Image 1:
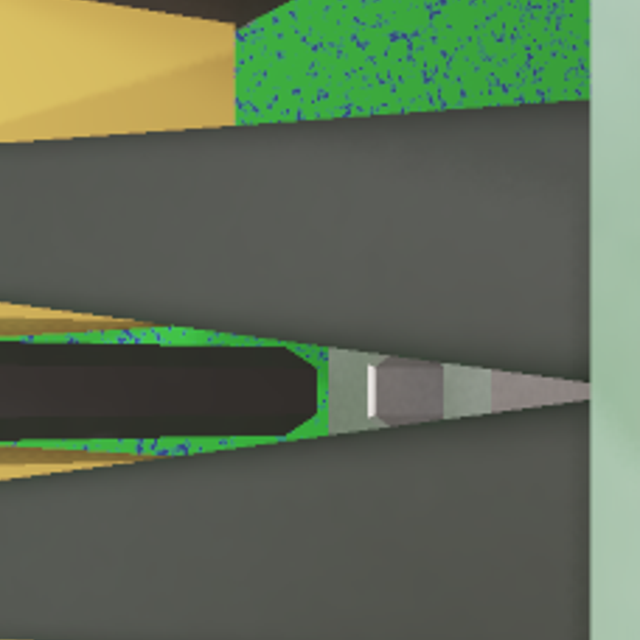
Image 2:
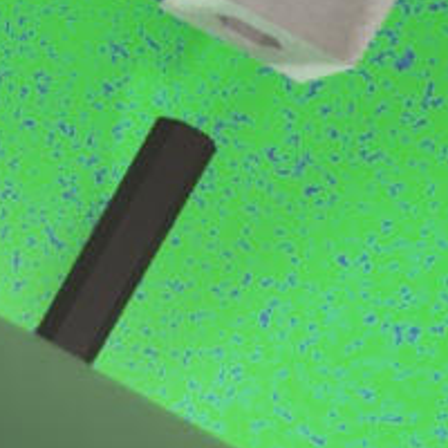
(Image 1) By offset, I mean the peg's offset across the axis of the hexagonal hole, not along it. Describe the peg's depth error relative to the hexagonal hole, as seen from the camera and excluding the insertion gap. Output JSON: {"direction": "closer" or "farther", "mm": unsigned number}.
{"direction": "farther", "mm": 1.3}

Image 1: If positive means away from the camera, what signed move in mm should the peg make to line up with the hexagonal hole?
-1.3 mm

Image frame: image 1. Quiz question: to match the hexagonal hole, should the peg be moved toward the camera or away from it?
Toward it

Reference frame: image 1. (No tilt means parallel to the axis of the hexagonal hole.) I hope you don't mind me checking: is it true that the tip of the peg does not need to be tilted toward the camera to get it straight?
No
